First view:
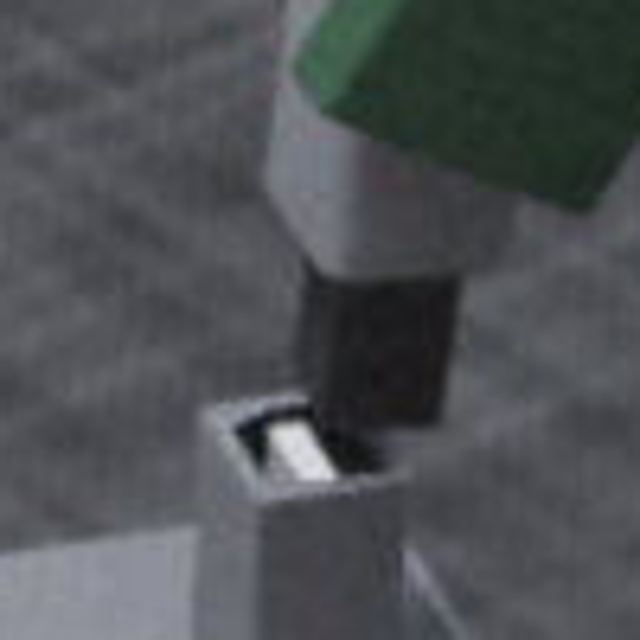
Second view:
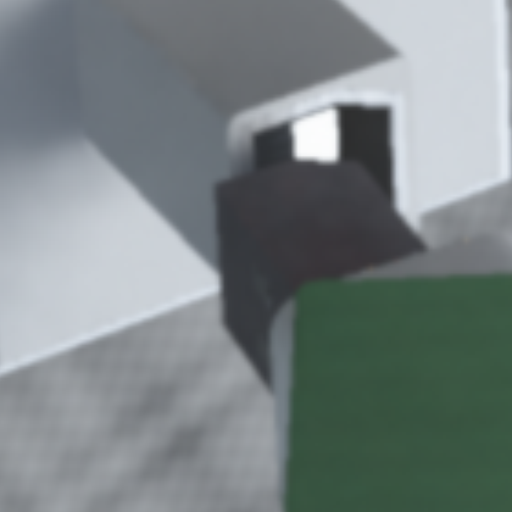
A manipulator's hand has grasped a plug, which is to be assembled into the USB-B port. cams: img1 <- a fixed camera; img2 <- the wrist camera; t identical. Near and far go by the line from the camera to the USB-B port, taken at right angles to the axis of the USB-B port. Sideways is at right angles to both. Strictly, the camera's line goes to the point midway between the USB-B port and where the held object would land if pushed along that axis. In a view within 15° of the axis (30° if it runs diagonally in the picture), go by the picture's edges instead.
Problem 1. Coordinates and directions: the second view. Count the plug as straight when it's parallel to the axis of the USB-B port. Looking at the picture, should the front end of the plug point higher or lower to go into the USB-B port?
lower
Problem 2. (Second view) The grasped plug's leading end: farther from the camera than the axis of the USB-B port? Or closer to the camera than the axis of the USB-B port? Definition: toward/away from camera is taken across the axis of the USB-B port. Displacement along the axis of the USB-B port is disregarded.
Closer
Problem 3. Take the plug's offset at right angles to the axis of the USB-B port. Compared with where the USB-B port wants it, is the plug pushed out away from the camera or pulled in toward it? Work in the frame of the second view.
Pulled in
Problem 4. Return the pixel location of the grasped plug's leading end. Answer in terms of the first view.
[361, 399]
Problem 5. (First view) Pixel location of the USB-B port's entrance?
[303, 443]
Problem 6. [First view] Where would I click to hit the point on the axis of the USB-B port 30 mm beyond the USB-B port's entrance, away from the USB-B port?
[322, 24]
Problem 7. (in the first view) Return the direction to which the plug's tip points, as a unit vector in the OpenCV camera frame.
[-0.05, 0.90, 0.42]
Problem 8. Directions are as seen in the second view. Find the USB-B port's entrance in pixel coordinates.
[325, 180]
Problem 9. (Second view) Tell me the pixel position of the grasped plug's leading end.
[287, 229]
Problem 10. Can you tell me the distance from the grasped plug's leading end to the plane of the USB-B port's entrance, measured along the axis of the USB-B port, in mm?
3
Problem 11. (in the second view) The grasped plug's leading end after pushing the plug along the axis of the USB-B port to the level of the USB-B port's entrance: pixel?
[260, 202]
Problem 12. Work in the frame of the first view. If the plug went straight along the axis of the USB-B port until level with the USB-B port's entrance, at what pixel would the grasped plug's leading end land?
[359, 435]
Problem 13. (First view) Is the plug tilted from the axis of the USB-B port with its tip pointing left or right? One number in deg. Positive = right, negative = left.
-4
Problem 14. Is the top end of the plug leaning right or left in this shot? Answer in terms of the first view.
Right.
